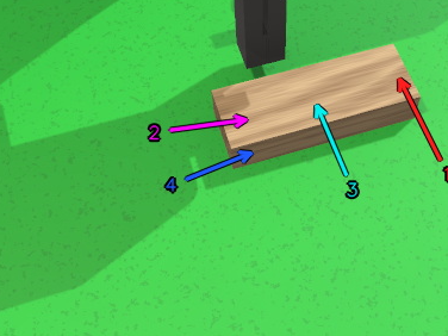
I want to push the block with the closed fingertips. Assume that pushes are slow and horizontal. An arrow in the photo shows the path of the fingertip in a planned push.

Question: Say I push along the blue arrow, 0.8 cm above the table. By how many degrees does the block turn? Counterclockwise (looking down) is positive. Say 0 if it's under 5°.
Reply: 0
